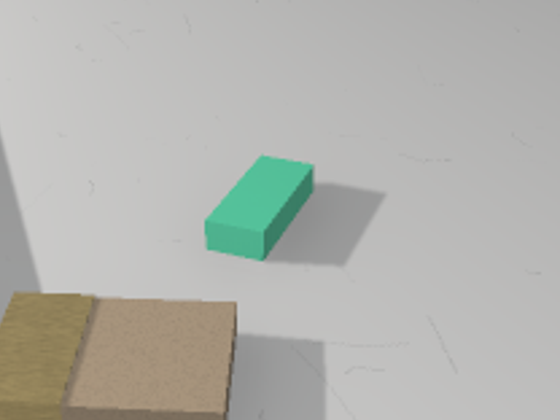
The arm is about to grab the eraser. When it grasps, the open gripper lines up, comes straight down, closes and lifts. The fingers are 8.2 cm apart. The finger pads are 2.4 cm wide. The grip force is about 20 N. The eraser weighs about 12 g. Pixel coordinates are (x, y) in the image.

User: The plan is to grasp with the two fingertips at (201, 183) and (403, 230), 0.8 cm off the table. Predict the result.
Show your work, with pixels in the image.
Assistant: Way in: clear.
The fingers overlap it by 0.5 cm from their tips.
Width at the pads: 2.2 cm
Once gripped, the pads press on it head-on.
Weight: about 12 g
Center of mass: (262, 205), 0.3 cm horizontally from the middle of where it's gripped
The pads can hold that.
Answer: It's held firmly, and lifts cleanly.
